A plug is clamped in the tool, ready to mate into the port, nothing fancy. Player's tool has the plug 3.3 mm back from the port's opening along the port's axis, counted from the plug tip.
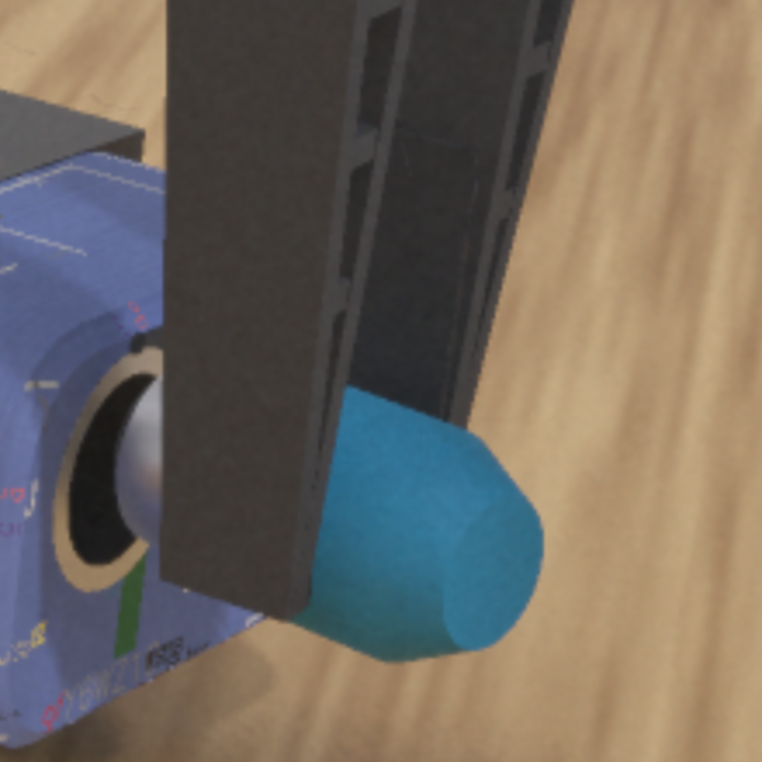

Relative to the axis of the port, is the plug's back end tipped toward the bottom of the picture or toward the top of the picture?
Down

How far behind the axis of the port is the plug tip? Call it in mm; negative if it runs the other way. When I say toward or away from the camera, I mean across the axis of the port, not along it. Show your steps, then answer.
Tip at [161, 440], port at [120, 469]
Gap along the axis ≈ 3.3 mm
Pushed straight in, it lands at [127, 430]
Its miss has a component of 5.6 px toward the viewer
Scale that way ≈ 5.51 px/mm
Offset = 5.6 / 5.51 = 1.0 mm
Answer: -1.0

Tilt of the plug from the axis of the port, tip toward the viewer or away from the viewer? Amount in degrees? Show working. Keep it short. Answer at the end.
Tip at [161, 440]
30 mm back along its center line: [441, 552]
If it were straight, that would be at [479, 541]
The difference has a component of 26.9 px toward the viewer
At about 5.01 px/mm, that's 26.9 / 5.01 = 5.4 mm
Its back end leans asin(5.4 / 30) = 10° that way, so its tip points away from the viewer
Answer: 10° away

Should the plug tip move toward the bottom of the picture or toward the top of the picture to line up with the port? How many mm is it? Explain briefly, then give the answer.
Tip at [161, 440], port at [120, 469]
Gap along the axis ≈ 3.3 mm
Pushed straight in, it lands at [127, 430]
Its miss has a component of 39.6 px toward the top of the picture
Scale that way ≈ 11.99 px/mm
Offset = 39.6 / 11.99 = 3.3 mm
Answer: 3.3 mm down

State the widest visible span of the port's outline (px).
202

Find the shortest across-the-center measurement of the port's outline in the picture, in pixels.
93

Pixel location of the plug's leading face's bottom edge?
[137, 505]

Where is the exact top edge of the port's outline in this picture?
[151, 373]

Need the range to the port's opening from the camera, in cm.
40.6 cm

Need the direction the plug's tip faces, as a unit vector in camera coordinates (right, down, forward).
[-0.72, -0.23, 0.65]

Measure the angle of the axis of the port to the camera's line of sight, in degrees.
63

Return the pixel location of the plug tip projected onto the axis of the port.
[154, 480]
